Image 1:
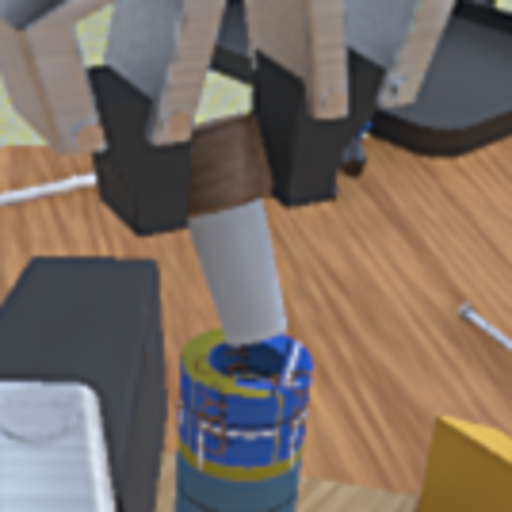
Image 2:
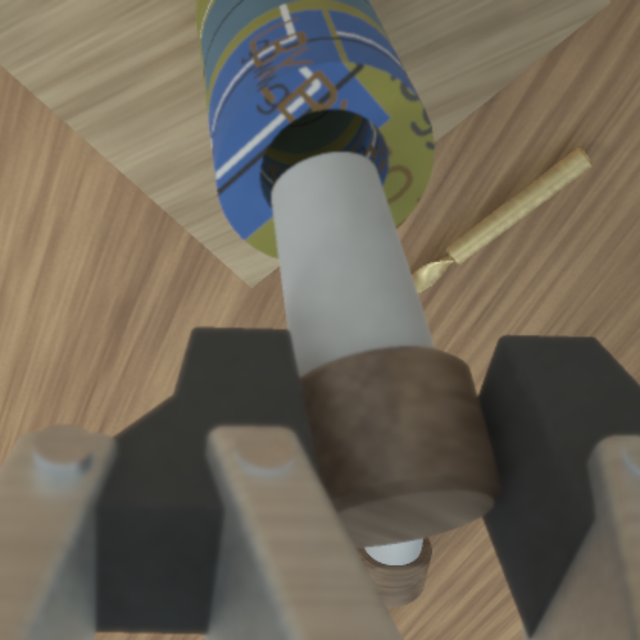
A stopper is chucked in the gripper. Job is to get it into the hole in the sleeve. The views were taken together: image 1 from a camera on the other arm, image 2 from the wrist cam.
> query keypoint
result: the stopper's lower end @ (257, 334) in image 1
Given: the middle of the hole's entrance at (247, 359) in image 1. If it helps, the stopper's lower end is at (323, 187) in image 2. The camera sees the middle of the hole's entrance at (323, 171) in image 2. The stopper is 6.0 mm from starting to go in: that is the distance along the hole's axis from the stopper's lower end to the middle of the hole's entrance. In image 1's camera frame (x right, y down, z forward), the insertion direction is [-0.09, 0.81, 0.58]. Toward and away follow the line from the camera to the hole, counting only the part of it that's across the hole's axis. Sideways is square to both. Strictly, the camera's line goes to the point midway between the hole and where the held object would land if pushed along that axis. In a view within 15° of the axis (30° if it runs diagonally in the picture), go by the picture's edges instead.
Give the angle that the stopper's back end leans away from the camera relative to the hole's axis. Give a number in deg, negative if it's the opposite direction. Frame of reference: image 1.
+17
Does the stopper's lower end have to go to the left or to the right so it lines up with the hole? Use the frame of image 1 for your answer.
left
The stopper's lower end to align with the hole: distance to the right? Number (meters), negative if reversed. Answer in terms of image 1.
-0.001
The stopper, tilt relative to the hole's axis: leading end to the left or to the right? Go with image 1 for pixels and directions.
right
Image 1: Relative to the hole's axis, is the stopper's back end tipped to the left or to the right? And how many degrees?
19 degrees left
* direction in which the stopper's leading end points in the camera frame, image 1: [0.24, 0.92, 0.32]
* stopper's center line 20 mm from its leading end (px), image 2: (360, 348)
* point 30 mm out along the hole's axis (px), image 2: (370, 327)
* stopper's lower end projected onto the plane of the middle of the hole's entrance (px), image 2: (316, 161)
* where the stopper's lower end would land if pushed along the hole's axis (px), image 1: (254, 361)
